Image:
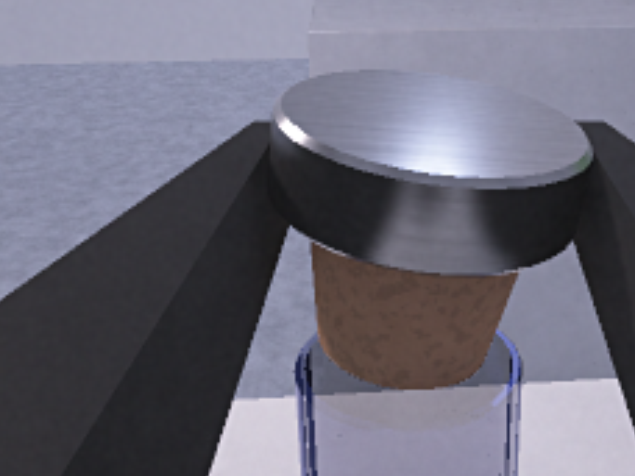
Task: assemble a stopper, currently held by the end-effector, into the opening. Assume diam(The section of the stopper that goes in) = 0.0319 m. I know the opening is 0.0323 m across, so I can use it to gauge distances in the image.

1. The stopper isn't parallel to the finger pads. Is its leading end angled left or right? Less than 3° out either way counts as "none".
left
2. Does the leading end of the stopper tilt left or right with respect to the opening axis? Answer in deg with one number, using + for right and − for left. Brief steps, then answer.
Leading end at (403, 337)
30 mm back along its center line: (429, 158)
If it were straight, that would be at (400, 154)
The difference has a component of 28.3 px right
At about 7.02 px/mm, that's 28.3 / 7.02 = 4.0 mm
Its rear end leans asin(4.0 / 30) = 8° that way, so its leading end points left
=> -8
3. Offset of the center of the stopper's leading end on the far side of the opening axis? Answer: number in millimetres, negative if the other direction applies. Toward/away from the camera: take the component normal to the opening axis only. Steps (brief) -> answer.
Leading end at (403, 337), opening at (408, 359)
Gap along the axis ≈ 3.7 mm
Pushed straight in, it lands at (403, 357)
Its miss has a component of 2.2 px to the far side
Scale that way ≈ 3.57 px/mm
Offset = 2.2 / 3.57 = 0.6 mm
=> +0.6
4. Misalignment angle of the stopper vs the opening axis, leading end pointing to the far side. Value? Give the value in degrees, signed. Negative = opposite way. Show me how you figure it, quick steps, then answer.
If it were straight, the stopper would be seen about 59° from end-on
It's seen about 57° from end-on
Its rear end leans 59 - 57 = 2° to the near side, so its leading end points to the far side
=> +2
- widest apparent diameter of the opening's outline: 207 px
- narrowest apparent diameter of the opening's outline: 117 px
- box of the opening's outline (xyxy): [305, 308, 512, 424]
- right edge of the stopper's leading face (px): (486, 345)
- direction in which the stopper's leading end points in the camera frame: [-0.14, 0.92, 0.37]
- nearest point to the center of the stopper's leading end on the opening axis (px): (408, 339)
